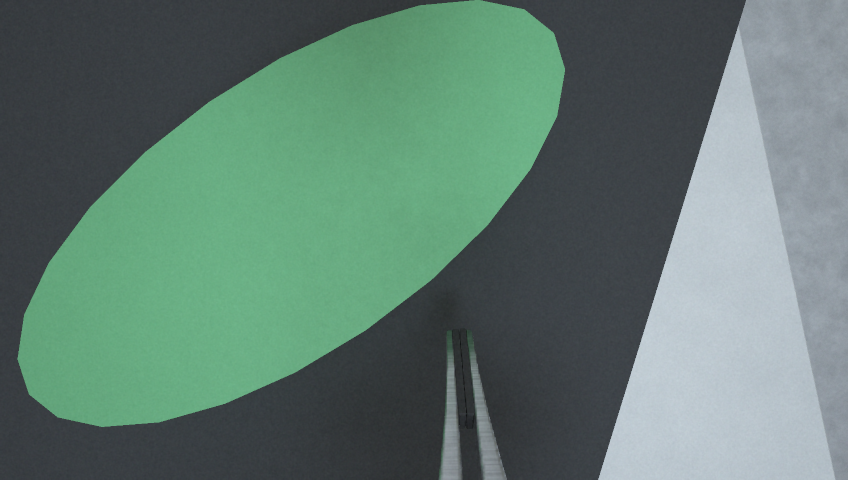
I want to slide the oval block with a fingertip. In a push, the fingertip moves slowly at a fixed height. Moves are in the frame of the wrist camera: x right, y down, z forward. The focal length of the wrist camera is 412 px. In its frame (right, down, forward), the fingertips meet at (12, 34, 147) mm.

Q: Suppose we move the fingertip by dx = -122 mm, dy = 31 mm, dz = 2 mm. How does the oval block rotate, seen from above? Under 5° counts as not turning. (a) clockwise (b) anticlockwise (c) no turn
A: c

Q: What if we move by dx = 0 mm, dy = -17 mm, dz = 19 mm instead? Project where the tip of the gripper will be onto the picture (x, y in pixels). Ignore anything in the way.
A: (454, 283)

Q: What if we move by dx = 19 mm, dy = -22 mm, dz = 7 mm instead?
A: (509, 273)

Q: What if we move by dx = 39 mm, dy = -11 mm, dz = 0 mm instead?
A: (567, 303)

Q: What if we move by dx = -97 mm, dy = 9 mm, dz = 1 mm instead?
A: (186, 360)
